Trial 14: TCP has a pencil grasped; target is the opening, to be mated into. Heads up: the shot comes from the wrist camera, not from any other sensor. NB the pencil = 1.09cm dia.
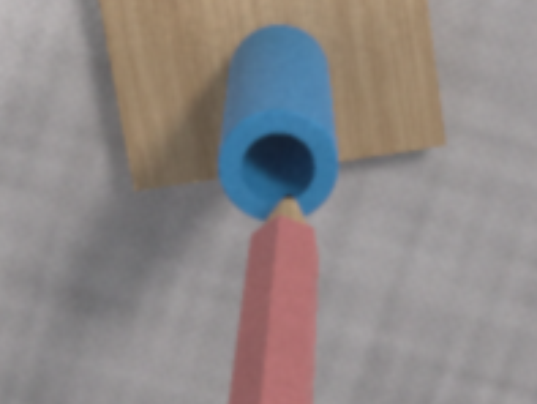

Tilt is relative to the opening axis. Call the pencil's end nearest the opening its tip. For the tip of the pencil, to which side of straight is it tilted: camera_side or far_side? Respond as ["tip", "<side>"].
["tip", "camera_side"]

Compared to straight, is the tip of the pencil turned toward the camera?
Yes

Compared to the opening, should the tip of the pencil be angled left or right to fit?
Left.

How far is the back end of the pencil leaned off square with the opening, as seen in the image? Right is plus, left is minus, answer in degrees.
-2.7°

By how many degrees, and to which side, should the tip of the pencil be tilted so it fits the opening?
2.7° to the left

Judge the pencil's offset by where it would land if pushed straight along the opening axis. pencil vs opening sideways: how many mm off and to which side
1.7 mm, right

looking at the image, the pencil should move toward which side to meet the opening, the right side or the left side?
the left side

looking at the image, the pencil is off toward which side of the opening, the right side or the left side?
the right side

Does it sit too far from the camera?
Yes.

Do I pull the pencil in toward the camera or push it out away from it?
Pull it in toward the camera, 3.6 mm.
